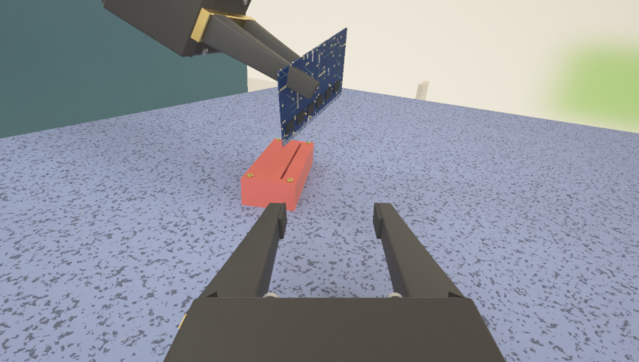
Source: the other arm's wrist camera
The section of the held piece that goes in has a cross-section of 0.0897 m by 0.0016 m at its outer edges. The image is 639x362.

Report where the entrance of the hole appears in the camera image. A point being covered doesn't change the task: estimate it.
(292, 158)
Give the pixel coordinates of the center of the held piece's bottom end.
(314, 118)
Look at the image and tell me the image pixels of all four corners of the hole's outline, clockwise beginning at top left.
(299, 143), (301, 144), (282, 178), (280, 177)
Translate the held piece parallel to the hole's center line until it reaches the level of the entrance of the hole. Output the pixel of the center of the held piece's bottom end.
(311, 160)
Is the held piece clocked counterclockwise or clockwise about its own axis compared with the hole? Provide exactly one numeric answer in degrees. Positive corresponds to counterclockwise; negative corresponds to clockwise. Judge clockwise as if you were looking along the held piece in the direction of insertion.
-24
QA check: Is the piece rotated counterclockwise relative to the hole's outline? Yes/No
No
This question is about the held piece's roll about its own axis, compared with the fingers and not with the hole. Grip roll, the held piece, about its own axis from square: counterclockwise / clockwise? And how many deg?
24 degrees clockwise
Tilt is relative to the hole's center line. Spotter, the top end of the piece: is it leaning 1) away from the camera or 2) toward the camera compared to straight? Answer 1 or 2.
2
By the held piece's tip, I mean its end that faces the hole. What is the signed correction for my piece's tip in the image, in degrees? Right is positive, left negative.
-3°
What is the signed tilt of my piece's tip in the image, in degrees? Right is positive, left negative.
3°
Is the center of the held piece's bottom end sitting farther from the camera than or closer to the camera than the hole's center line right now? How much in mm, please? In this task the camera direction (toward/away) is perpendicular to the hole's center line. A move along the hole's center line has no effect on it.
Can't tell exactly from this view: probably between 9 mm closer and 2 mm farther. A closer look or another angle would help.
